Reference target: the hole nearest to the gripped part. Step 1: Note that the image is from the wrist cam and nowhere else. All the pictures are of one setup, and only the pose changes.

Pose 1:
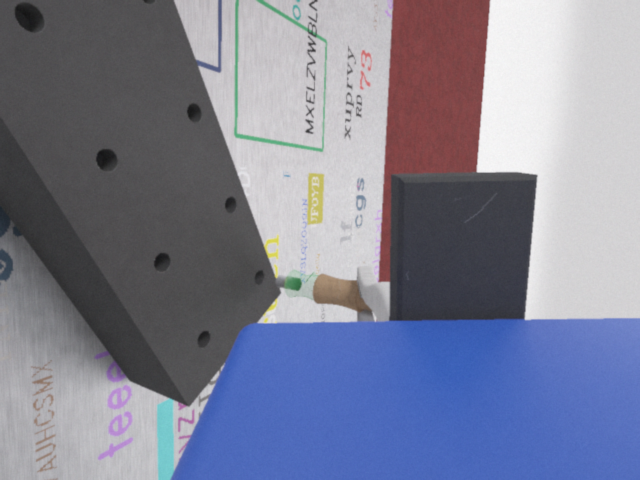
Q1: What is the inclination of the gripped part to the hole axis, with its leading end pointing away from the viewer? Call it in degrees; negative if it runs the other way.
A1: 0.0

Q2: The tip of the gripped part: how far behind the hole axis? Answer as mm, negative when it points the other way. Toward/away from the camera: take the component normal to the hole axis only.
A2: +7

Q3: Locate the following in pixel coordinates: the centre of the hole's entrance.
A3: (259, 277)

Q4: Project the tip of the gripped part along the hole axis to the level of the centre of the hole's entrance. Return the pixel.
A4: (269, 279)

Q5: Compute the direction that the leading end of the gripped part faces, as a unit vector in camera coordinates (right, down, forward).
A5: [-0.86, -0.09, 0.51]

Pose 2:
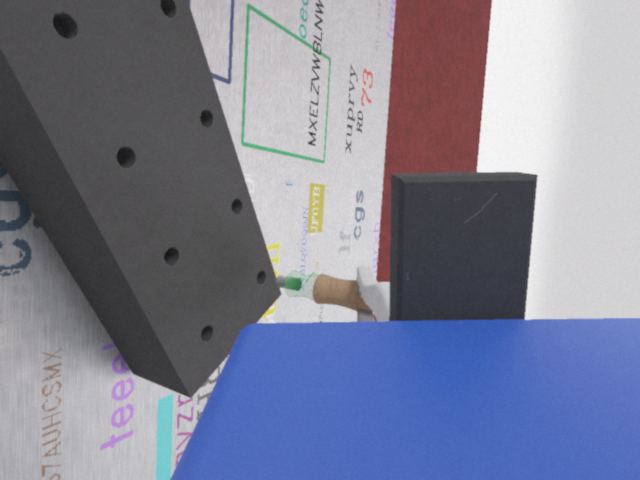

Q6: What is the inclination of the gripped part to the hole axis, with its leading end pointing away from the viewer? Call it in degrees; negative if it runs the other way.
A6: 0.0

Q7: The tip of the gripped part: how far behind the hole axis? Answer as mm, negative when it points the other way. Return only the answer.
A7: 0

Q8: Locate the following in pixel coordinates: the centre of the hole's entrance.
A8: (261, 277)

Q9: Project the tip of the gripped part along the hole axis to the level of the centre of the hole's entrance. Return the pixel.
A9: (261, 277)

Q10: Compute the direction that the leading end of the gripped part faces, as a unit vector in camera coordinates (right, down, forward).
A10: [-0.86, -0.09, 0.51]

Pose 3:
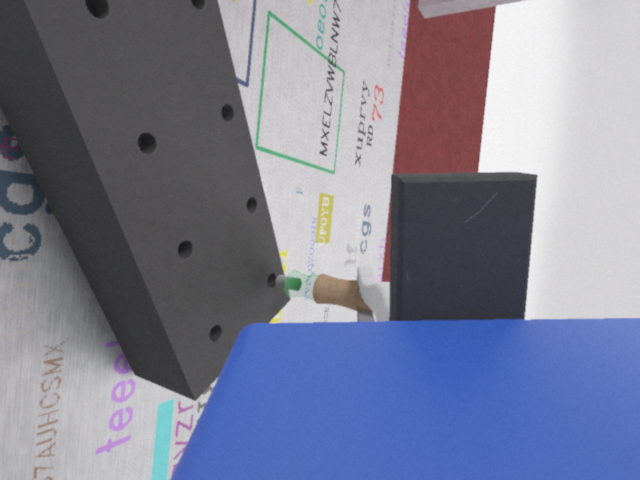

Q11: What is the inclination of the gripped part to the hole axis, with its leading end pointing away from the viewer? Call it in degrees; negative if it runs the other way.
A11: +0.1

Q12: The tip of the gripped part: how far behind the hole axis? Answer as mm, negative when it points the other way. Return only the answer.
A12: +1

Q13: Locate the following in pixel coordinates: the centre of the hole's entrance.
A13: (272, 280)

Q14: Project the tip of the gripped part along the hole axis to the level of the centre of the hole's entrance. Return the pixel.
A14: (274, 280)

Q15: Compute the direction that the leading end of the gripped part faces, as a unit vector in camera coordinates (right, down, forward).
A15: [-0.86, -0.09, 0.51]

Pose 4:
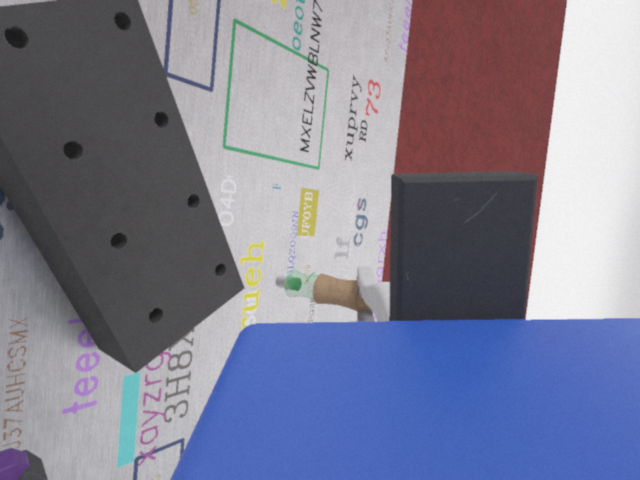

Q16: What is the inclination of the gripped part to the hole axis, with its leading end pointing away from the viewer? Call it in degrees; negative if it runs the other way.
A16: -7.6

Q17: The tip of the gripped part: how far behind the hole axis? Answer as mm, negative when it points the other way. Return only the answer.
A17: +5

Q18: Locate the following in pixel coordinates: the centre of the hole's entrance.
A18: (220, 270)

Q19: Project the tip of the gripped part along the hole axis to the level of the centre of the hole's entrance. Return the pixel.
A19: (229, 268)

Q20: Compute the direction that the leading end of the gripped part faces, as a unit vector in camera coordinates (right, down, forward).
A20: [-0.86, -0.09, 0.51]

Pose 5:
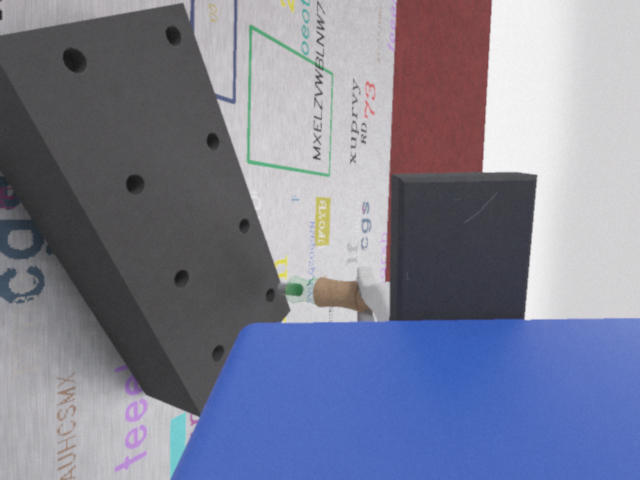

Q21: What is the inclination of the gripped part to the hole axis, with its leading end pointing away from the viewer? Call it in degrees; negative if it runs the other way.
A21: +2.1

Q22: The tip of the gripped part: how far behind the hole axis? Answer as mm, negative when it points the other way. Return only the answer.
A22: -2

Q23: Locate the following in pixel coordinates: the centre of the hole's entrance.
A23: (270, 295)

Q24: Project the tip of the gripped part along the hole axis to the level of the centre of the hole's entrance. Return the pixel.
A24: (269, 286)

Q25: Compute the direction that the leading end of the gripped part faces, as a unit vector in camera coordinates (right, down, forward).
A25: [-0.84, -0.01, 0.55]
